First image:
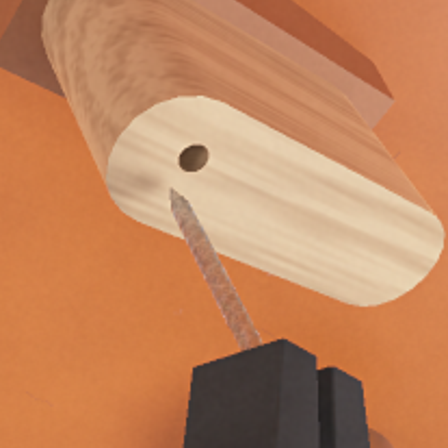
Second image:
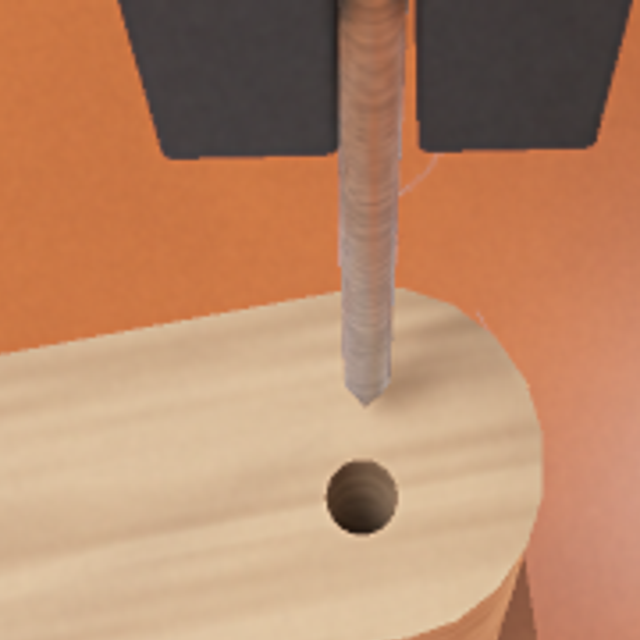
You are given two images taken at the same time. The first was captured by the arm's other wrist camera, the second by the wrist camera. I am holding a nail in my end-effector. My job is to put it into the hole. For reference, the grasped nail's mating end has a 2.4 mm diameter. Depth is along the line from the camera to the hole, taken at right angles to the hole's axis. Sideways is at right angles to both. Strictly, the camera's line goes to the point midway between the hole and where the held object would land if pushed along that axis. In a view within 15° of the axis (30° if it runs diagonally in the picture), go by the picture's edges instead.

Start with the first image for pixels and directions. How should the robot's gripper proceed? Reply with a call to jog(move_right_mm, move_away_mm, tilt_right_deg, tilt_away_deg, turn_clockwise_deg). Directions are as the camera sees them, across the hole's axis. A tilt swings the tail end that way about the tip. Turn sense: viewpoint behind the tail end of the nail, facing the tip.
jog(4.0, -1.3, 0, 0, 0)
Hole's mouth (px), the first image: (193, 158)
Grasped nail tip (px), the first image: (171, 189)
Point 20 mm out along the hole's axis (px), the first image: (255, 269)
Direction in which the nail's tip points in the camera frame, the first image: [-0.34, -0.74, 0.58]
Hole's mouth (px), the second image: (361, 497)
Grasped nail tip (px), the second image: (366, 403)
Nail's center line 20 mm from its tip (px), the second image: (369, 193)
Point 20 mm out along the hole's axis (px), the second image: (363, 321)
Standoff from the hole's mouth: 1.2 mm
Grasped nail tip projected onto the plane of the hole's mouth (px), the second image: (365, 413)
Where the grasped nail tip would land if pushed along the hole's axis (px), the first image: (168, 183)
